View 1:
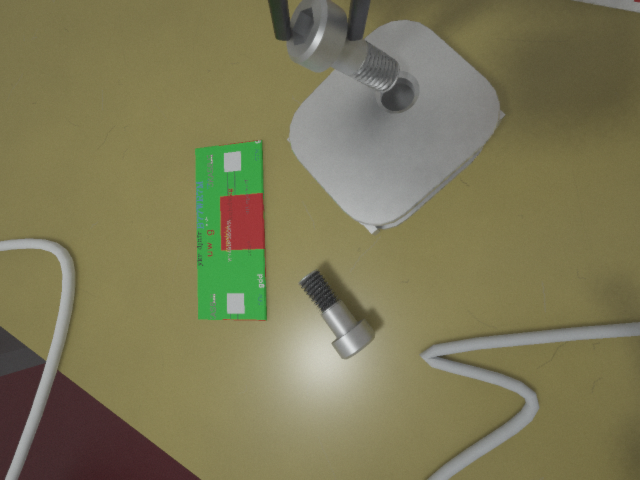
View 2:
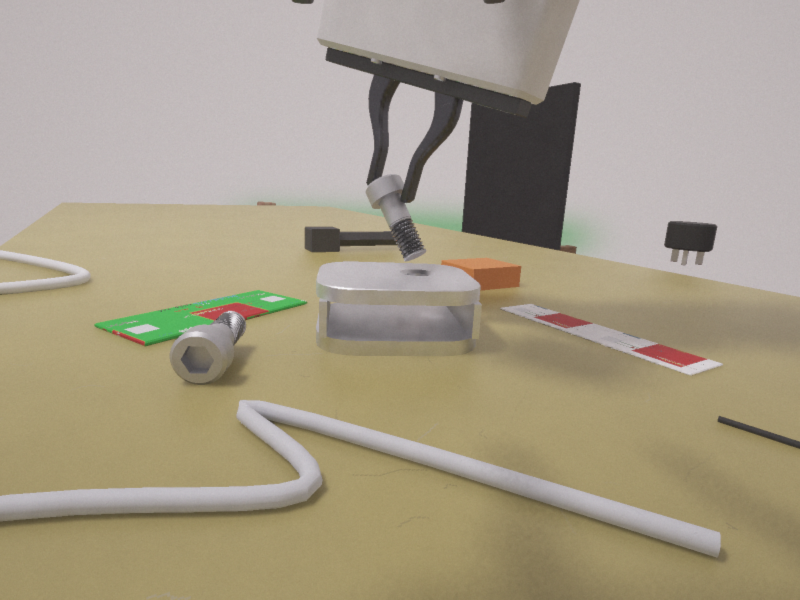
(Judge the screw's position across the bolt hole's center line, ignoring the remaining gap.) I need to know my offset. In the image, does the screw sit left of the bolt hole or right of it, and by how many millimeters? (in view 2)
Left of it, 1.2 mm
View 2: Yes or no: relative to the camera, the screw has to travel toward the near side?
Yes
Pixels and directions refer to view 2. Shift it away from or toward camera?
Toward
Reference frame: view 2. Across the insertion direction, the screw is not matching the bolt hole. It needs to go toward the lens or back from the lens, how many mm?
Toward the lens, 4.3 mm.
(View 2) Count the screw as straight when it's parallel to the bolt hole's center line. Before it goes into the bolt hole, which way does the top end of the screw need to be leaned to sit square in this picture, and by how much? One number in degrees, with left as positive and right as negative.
-27°
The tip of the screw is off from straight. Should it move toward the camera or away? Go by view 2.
away
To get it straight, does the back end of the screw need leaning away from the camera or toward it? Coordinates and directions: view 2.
Toward the camera
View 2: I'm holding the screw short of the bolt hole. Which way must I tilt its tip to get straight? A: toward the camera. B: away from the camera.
B
